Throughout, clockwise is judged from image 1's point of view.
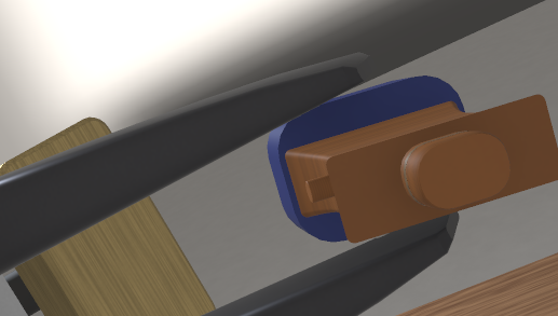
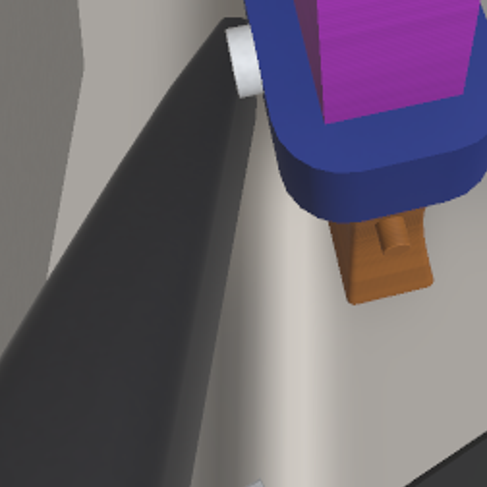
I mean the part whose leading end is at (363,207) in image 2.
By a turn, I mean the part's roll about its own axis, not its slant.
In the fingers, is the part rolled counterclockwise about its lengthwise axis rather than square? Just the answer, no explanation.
no
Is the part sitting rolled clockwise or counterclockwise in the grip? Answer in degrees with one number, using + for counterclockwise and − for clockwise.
-14
